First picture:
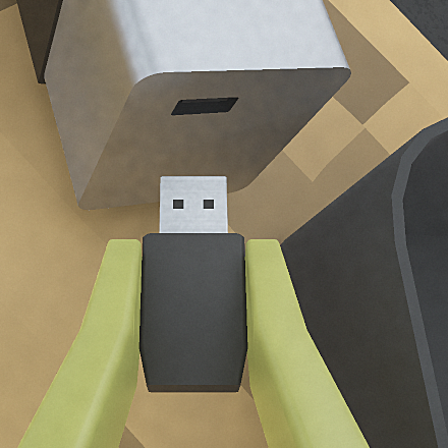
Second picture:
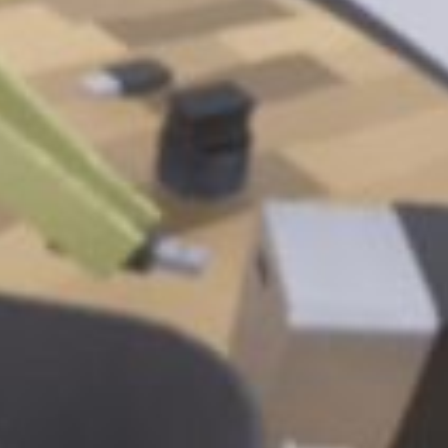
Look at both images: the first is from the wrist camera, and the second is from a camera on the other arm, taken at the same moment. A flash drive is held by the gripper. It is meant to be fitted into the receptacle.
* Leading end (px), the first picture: [193, 181]
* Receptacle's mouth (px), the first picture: [205, 106]
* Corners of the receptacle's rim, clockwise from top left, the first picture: [179, 99], [239, 96], [228, 112], [169, 115]
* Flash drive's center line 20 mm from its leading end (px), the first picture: [193, 284]
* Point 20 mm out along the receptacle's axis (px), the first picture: [236, 202]
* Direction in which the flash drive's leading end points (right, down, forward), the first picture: [0.00, -0.93, 0.36]
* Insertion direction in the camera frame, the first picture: [-0.28, -0.93, 0.24]
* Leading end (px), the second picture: [204, 264]
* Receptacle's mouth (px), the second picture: [262, 269]
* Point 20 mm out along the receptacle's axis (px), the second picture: [181, 265]
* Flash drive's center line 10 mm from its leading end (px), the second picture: [164, 255]
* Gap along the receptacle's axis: 13.4 mm
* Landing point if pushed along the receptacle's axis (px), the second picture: [257, 266]
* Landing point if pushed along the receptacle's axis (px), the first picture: [173, 118]

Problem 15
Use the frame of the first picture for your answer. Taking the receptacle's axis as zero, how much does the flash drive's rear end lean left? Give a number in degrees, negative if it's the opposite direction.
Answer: 15

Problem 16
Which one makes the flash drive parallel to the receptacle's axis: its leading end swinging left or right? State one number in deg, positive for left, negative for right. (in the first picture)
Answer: 15

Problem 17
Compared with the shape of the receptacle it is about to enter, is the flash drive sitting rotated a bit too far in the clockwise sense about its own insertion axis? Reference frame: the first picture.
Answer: No

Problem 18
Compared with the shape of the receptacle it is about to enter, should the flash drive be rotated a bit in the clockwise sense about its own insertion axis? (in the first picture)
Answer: Yes

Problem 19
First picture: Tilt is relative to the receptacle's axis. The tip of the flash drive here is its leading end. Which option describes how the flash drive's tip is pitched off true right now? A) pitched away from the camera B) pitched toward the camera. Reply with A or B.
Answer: A

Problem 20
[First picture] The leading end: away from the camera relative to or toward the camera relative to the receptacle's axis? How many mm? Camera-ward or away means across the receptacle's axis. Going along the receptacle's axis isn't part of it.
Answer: Away, 0.4 mm
